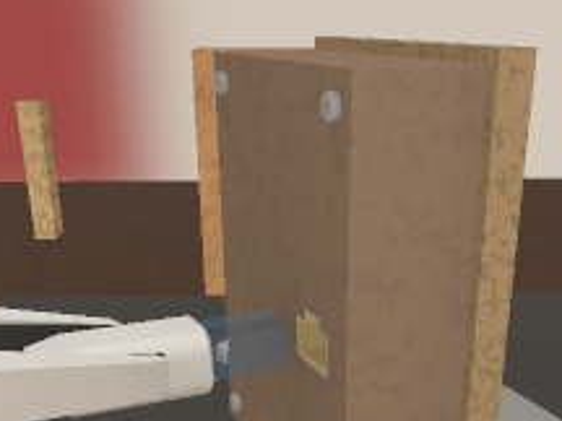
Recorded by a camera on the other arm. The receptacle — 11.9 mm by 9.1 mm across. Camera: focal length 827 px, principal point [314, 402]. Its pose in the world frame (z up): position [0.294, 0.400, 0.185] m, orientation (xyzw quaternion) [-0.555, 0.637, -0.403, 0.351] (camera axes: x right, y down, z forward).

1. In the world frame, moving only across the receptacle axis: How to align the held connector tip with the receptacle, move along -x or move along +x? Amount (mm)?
-x, 8.6 mm
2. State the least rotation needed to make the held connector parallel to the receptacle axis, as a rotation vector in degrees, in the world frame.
[0, 0, 0]
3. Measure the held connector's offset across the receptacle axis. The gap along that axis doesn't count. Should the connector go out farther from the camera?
No
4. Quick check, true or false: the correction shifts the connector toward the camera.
True
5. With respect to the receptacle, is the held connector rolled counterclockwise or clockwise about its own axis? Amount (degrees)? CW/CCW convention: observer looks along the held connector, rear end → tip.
Counterclockwise, 1.5 degrees
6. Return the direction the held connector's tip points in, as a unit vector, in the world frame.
[0.29, -0.96, 0.00]
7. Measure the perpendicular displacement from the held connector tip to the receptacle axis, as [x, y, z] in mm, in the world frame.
[-8.6, -2.6, 1.7]
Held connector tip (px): [277, 340]
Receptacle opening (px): [311, 345]
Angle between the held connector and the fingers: 12.6 degrees
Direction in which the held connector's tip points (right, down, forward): [0.91, -0.18, 0.38]
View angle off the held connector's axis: 69.4 degrees
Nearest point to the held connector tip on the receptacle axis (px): [296, 348]
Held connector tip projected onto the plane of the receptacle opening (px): [291, 338]
